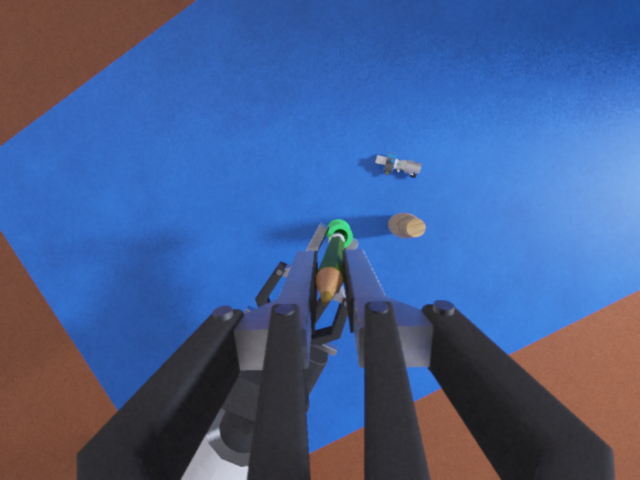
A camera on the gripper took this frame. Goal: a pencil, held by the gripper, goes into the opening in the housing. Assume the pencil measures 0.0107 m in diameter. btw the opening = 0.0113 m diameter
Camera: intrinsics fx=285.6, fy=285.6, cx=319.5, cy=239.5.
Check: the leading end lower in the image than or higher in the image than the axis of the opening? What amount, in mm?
3 mm lower
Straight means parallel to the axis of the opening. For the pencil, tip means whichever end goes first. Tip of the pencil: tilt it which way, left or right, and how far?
3° to the left
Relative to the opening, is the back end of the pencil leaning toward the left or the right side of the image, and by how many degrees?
Toward the left side, 3 degrees
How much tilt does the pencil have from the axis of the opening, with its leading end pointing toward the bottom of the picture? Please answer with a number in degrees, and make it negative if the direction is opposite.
0
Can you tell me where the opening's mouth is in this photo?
(340, 236)
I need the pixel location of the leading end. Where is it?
(336, 240)
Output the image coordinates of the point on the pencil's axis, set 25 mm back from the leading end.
(335, 245)
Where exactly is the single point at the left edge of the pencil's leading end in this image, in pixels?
(330, 240)
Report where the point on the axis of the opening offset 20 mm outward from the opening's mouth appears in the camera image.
(341, 240)
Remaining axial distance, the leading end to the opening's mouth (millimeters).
Hard to tell when looking along the axis: probably 0 to 13 mm. A look from the side would help.
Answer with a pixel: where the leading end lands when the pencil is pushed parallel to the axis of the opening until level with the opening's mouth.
(336, 240)
